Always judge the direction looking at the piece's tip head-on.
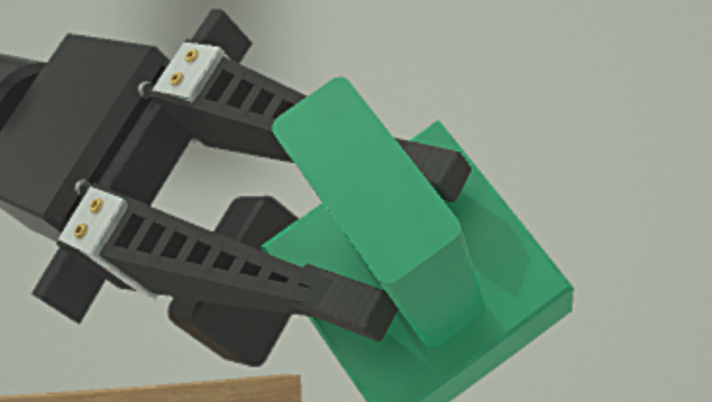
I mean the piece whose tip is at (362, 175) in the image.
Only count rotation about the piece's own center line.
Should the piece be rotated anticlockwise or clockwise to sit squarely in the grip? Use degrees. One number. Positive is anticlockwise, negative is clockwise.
27.9

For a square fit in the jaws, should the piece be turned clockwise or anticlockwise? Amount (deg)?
27.9° anticlockwise
